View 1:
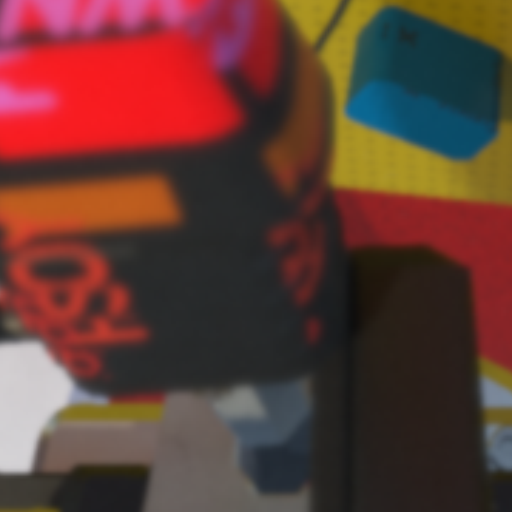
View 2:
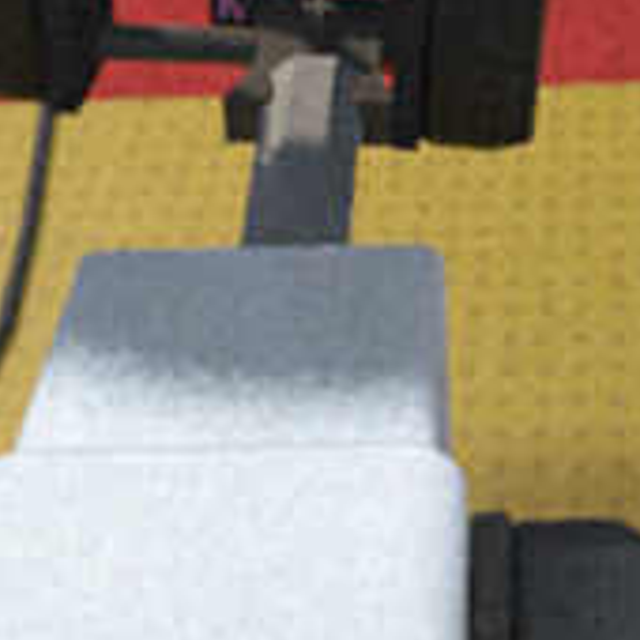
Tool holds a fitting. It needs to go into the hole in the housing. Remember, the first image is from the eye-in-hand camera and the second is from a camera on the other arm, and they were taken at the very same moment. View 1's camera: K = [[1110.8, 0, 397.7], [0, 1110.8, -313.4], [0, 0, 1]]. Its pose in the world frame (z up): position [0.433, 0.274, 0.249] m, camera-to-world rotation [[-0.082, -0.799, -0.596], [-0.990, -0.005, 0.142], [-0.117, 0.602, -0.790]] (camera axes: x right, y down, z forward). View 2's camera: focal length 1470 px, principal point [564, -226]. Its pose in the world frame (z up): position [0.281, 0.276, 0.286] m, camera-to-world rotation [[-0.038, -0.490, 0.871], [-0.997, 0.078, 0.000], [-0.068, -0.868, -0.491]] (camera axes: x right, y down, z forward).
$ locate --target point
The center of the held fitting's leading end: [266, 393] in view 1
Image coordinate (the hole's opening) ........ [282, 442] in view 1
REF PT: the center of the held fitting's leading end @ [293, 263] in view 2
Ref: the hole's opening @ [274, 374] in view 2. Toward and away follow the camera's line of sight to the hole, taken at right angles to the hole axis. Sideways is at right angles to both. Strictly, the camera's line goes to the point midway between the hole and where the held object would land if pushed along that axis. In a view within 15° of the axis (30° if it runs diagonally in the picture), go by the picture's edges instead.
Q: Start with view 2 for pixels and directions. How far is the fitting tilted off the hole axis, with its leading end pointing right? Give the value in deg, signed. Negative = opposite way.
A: 1.9

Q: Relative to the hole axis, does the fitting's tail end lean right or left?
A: left

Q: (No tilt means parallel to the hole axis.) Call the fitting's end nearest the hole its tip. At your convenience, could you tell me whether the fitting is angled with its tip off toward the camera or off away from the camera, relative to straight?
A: Away

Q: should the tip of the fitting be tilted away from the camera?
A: no
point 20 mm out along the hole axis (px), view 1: [241, 312]
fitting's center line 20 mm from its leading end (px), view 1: [210, 290]
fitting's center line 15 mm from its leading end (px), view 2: [316, 82]
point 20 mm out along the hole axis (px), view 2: [315, 134]
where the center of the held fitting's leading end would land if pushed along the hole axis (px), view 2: [274, 374]
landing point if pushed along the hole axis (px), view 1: [282, 442]
